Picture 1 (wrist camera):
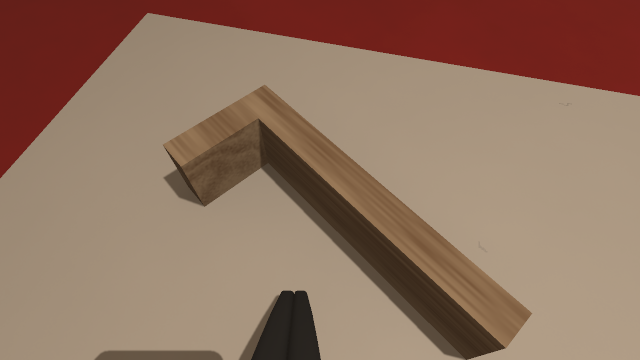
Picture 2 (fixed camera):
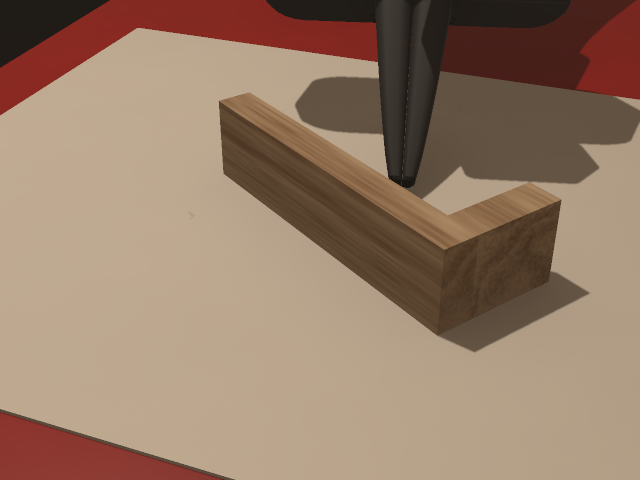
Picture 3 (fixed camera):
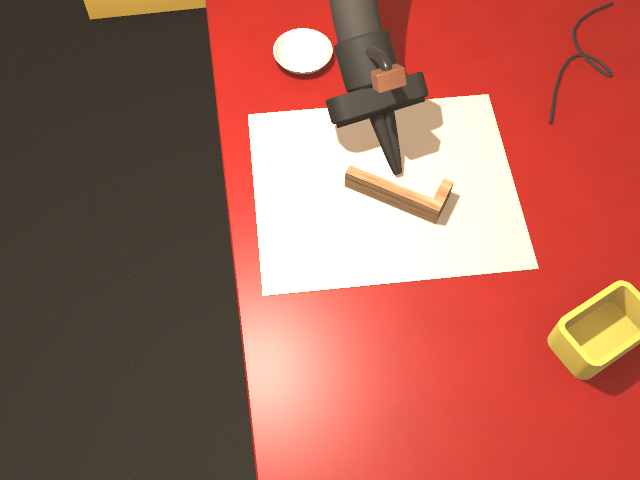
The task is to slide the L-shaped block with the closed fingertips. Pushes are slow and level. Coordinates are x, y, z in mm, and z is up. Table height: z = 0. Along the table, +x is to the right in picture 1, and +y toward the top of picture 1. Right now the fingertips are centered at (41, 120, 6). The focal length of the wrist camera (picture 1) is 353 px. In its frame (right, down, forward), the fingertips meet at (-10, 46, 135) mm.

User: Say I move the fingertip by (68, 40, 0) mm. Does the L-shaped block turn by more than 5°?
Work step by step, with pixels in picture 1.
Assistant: The push goes from (294, 298) to (450, 206).
In picture 1, it goes mostly right.
The center of mass is at (323, 195). Projected to the push's height, it's at (323, 207).
The push's line passes below the center of mass.
Pushing right, below the center of mass, turns it counterclockwise.
Answer: Yes
